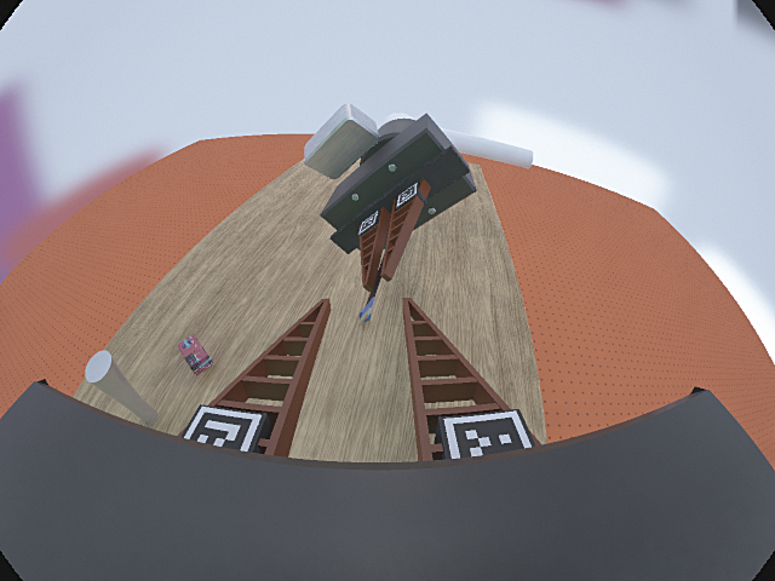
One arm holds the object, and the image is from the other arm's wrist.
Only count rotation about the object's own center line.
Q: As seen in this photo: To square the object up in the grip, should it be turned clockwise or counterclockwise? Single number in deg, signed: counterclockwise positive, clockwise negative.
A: -19.8
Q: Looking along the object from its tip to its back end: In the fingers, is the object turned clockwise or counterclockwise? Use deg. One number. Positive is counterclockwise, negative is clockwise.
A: 19.8
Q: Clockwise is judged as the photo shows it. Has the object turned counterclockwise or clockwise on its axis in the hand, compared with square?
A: Counterclockwise
